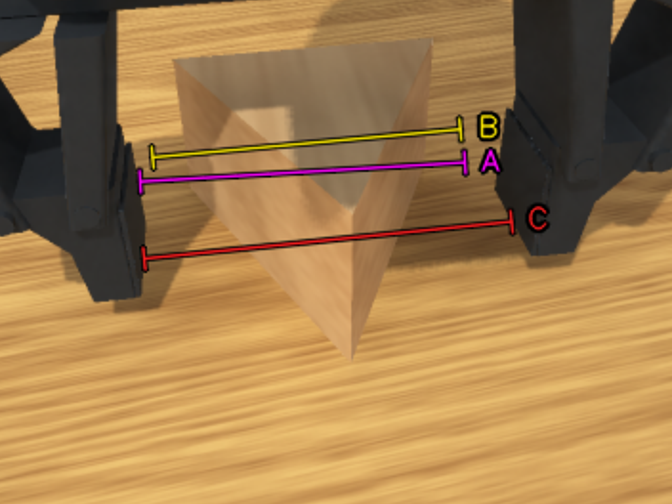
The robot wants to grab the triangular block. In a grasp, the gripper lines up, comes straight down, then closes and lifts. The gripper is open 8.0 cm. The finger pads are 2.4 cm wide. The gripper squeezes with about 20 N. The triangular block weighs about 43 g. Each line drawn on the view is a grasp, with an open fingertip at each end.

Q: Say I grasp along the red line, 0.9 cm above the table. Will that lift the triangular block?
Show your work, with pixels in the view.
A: Open fingertips: [144, 258] and [511, 221]
Way in: clear.
The fingers overlap it by 2.8 cm from their tips.
Width at the pads: 3.6 cm
Once gripped, the pads press on it about 25° from head-on.
Weight: about 43 g
Center of mass: [318, 163], 1.5 cm horizontally from the middle of where it's gripped
The pads can hold that.
Answer: Yes.
